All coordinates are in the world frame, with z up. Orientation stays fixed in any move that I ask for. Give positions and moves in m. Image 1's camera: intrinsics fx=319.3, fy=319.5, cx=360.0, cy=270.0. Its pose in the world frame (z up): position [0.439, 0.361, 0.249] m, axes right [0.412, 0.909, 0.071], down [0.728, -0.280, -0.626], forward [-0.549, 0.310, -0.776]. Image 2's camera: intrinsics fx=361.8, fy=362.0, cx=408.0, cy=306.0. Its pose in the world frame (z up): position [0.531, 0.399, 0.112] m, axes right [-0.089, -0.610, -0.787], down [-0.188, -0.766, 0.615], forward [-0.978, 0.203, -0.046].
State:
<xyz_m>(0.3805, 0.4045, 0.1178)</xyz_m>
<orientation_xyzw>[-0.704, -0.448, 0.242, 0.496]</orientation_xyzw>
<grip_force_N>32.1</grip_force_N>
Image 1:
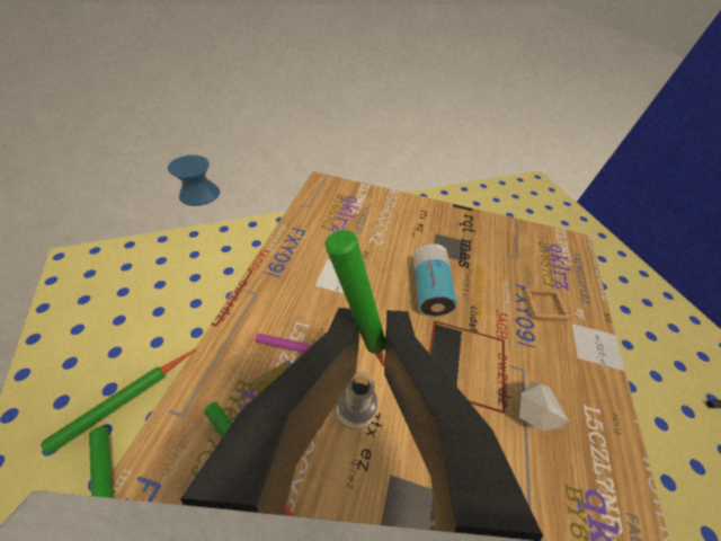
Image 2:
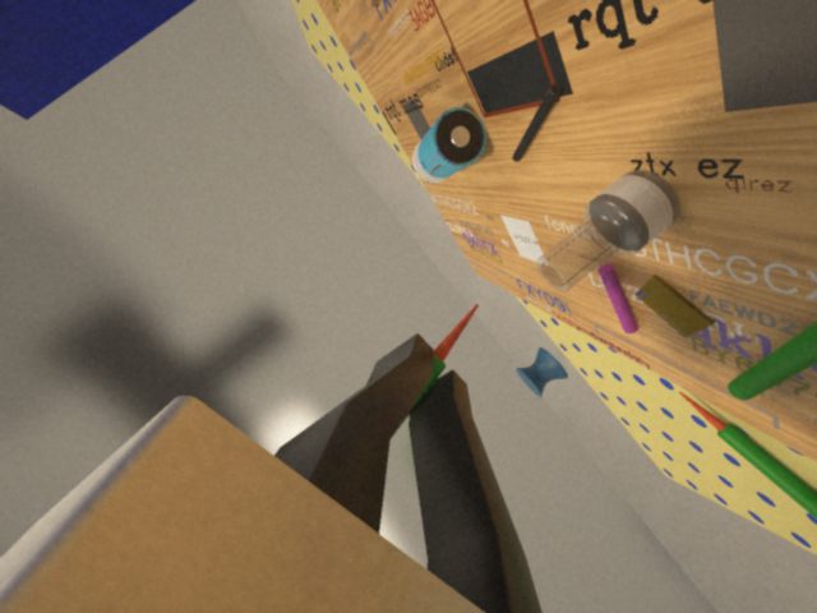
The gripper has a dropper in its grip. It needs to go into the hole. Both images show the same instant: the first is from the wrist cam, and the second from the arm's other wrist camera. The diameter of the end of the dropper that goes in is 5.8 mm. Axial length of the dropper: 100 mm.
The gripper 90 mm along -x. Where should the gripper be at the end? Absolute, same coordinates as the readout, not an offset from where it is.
(0.2905, 0.4045, 0.1178)
